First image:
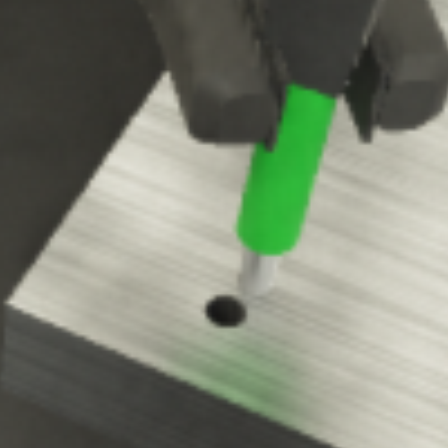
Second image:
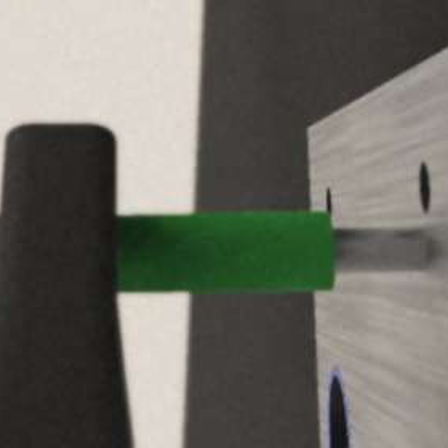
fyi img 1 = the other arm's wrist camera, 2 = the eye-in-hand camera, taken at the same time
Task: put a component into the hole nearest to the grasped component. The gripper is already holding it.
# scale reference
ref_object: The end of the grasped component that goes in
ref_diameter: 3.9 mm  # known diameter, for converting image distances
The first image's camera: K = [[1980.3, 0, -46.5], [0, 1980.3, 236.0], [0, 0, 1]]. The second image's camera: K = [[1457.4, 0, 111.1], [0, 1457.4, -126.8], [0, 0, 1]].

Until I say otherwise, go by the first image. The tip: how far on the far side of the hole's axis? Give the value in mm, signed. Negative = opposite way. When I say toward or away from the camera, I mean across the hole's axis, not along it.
5.0
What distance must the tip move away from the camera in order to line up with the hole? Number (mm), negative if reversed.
-5.0
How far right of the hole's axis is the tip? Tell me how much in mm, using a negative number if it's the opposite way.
2.4
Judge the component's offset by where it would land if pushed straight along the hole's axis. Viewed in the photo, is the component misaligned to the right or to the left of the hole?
Right
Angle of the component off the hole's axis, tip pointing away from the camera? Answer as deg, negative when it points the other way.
0
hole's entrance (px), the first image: (225, 311)
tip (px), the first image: (254, 281)
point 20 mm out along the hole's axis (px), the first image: (253, 186)
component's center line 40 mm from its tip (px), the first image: (323, 11)
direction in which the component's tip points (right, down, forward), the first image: [-0.05, 0.66, 0.75]
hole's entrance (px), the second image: (424, 187)
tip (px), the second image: (423, 249)
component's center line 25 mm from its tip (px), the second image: (144, 253)
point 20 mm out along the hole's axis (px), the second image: (202, 188)
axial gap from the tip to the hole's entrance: 0.2 mm
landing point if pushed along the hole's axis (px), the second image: (425, 249)
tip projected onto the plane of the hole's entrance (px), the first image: (254, 282)
